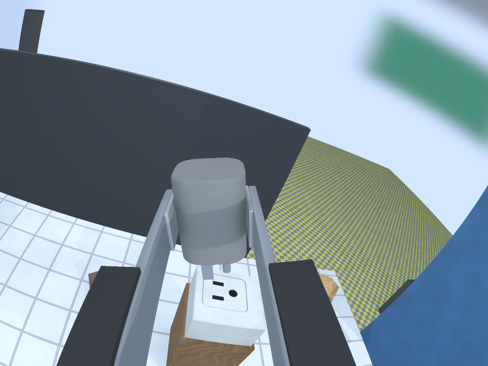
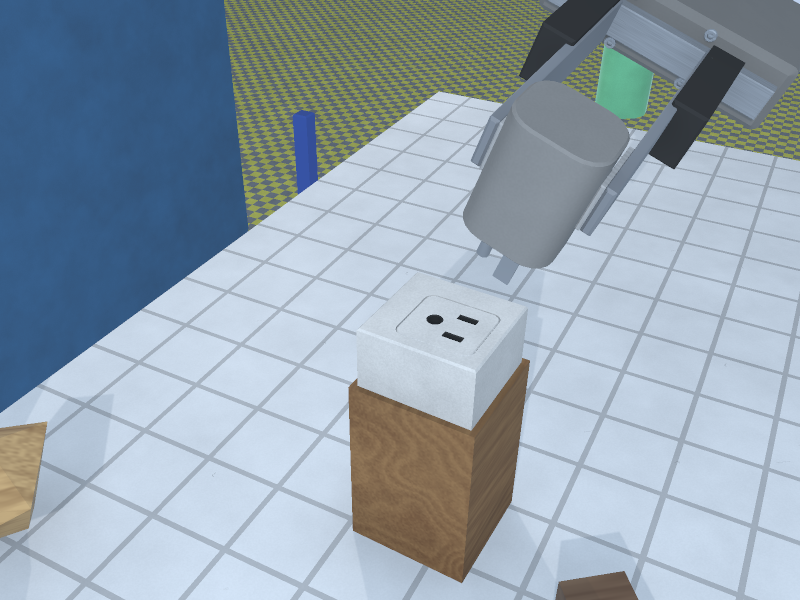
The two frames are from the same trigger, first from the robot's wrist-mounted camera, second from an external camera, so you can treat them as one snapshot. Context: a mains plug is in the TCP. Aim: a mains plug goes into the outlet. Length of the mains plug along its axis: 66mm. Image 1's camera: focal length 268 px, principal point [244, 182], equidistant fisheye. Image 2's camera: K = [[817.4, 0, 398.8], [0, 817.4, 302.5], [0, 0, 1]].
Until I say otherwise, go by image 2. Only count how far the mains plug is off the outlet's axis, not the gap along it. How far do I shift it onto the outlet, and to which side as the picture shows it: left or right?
15.8 mm to the left

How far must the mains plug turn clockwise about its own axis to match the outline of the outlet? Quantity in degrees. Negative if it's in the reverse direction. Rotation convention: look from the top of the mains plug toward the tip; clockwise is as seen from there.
0

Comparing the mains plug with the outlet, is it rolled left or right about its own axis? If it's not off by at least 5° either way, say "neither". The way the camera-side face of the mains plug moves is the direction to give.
neither

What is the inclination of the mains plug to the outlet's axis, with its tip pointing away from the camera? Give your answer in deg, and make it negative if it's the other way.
+15

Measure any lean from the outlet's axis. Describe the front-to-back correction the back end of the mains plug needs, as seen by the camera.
Leaning away from the camera

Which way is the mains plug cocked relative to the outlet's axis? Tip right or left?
Left

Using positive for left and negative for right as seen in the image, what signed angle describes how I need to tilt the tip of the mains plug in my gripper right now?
-16°
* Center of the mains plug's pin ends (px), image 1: [217, 271]
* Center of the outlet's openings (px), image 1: [225, 291]
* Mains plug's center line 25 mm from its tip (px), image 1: [214, 238]
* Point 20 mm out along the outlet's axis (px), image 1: [234, 275]
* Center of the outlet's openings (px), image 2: [448, 324]
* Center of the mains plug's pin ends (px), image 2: [495, 262]
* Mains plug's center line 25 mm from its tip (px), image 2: [521, 214]
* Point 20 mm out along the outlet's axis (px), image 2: [450, 280]
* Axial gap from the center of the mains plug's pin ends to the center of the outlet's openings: 28.2 mm
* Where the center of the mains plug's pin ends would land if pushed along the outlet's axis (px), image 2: [490, 325]
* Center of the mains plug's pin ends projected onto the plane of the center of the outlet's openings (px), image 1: [205, 296]

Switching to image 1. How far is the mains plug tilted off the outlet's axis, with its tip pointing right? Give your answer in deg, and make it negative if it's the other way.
+22

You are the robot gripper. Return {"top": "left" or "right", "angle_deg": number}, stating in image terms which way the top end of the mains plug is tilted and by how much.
{"top": "left", "angle_deg": 22}
